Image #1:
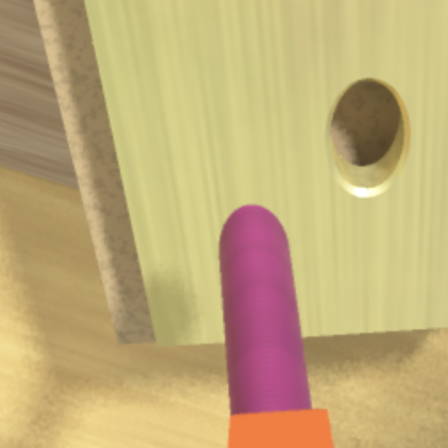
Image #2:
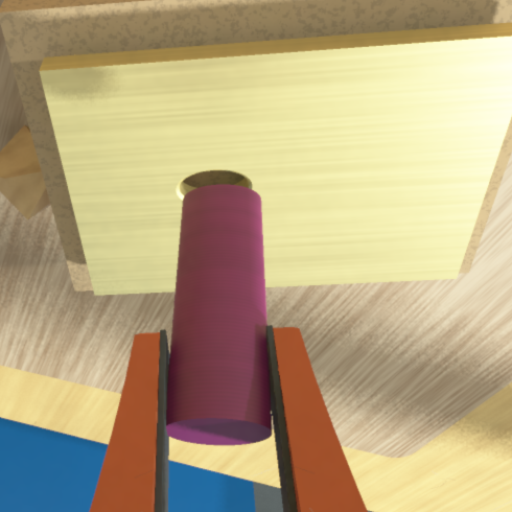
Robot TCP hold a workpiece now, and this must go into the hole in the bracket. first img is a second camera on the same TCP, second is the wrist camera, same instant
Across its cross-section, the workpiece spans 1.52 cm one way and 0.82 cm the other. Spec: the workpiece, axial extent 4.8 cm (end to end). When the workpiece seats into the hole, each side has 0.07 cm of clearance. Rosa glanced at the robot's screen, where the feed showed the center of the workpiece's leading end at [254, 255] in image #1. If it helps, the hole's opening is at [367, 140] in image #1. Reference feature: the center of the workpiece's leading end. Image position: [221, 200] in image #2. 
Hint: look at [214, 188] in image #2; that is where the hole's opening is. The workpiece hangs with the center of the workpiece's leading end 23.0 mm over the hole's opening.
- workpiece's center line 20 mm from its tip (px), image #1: [268, 388]
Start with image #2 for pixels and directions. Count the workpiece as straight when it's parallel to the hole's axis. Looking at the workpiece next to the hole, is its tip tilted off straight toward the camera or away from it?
Its tip is tilted off toward the camera.
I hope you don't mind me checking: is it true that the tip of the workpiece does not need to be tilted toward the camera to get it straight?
Yes
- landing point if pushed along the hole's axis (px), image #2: [216, 134]
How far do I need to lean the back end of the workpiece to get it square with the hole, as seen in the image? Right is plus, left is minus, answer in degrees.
4°
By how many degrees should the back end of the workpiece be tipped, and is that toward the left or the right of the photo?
4°, toward the right.
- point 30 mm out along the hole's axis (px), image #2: [219, 279]
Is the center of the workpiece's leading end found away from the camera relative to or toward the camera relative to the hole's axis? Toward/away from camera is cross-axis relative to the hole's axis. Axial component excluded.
toward
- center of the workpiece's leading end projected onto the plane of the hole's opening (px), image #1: [253, 142]
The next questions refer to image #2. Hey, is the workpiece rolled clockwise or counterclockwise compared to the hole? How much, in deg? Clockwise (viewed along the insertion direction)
0°
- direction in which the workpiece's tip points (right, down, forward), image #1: [-0.04, -0.73, 0.68]
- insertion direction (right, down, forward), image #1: [0.03, -0.69, 0.72]
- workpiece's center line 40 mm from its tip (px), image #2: [218, 381]
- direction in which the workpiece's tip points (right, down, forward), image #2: [0.07, -0.73, 0.68]
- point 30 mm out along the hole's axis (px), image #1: [391, 293]
